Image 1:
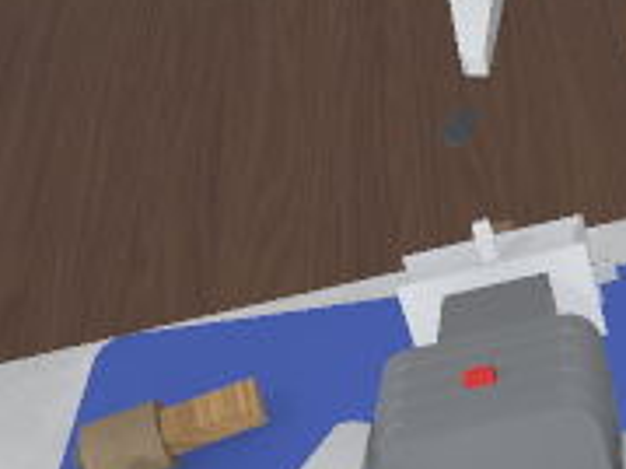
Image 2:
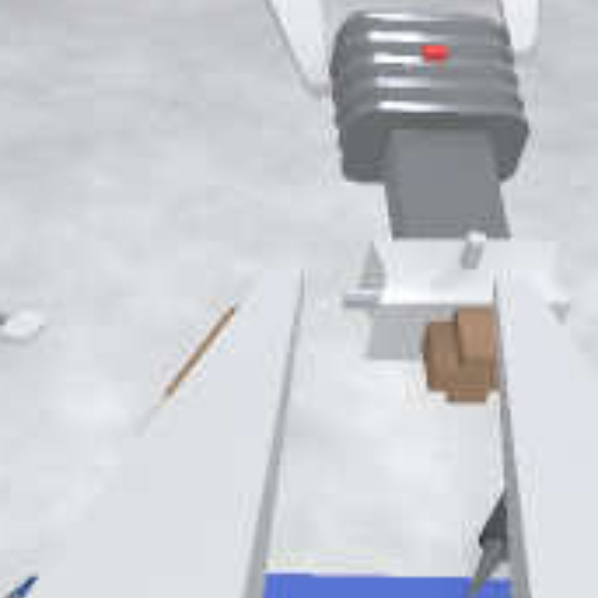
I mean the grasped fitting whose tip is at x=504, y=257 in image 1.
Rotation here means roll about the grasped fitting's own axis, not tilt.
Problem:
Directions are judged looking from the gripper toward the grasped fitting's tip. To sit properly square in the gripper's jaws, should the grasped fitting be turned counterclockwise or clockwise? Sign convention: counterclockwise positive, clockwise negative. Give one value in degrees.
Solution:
-16
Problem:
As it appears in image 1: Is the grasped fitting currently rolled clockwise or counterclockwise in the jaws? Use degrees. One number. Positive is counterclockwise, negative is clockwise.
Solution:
16
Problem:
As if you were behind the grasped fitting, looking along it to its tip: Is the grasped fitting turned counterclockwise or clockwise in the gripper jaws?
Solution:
counterclockwise
